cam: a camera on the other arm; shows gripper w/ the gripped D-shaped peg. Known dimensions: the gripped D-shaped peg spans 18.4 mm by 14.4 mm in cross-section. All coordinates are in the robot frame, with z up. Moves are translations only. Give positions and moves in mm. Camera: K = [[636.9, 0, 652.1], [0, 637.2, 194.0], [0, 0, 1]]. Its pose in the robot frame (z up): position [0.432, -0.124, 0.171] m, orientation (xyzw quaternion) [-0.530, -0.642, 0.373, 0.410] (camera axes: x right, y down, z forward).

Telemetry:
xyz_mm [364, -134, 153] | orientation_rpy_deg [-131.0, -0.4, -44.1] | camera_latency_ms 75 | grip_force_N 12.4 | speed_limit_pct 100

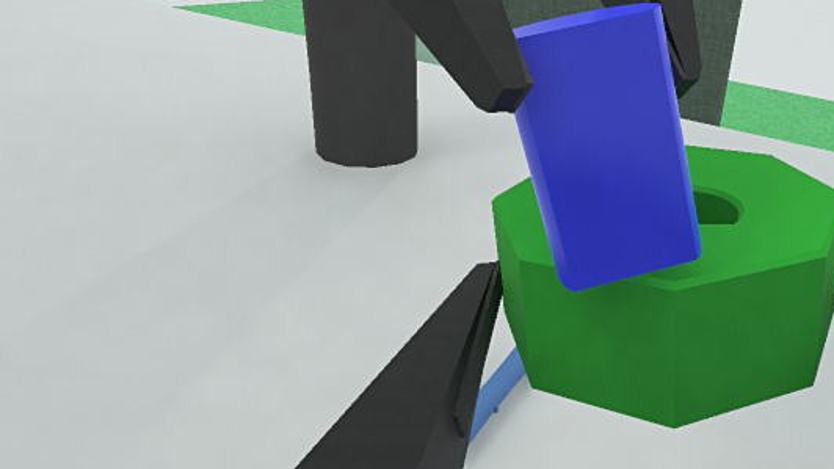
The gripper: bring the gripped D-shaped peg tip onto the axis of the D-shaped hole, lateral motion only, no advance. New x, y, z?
[344, -129, 154]

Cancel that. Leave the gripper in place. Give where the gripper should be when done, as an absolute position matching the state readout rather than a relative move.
[364, -134, 153]

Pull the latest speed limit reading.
100%
